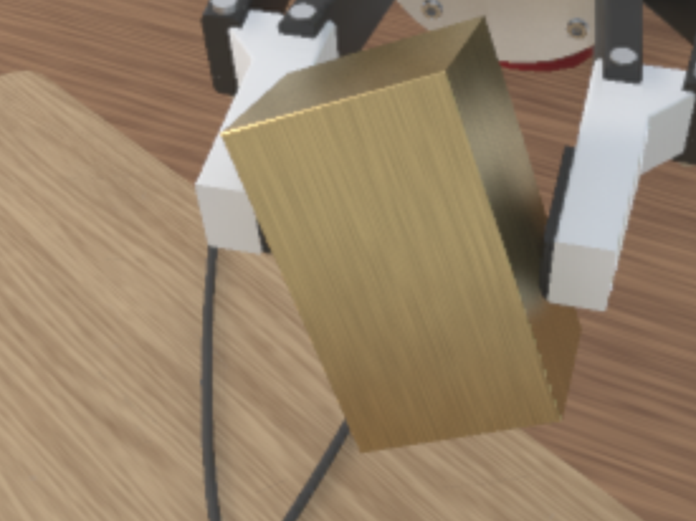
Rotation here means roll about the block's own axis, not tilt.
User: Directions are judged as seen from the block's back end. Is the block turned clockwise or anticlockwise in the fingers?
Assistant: Clockwise
